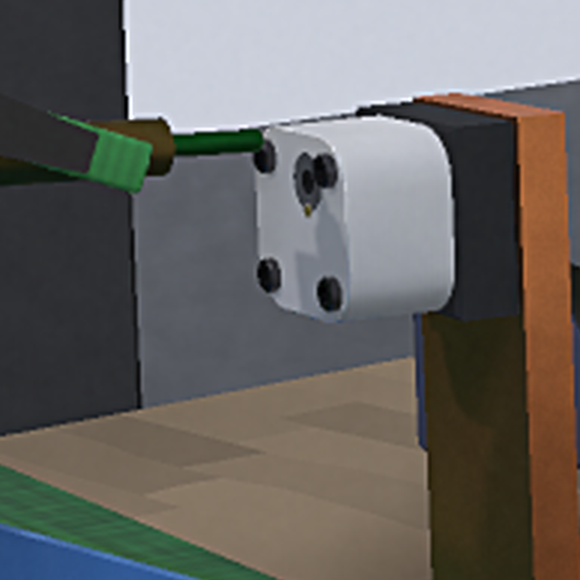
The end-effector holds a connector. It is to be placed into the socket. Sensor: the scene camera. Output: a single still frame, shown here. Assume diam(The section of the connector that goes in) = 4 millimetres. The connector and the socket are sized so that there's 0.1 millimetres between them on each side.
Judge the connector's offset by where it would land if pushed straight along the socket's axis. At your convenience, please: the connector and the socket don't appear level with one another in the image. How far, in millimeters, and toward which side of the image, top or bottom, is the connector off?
Toward the top, 7.8 mm
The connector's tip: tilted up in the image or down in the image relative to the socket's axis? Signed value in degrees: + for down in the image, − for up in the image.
2
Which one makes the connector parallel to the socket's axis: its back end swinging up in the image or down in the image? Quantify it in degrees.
Down, 2 deg
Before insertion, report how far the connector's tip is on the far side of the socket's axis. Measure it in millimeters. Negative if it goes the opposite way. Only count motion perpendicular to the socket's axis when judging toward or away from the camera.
-1.2
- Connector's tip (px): (260, 140)
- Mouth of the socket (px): (307, 182)
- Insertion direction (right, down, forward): [0.95, -0.08, 0.32]
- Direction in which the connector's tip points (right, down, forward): [0.95, -0.04, 0.31]
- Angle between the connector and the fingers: 19 deg
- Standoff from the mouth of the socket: 8.5 mm
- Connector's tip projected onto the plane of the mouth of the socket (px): (305, 135)
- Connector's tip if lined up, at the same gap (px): (262, 187)
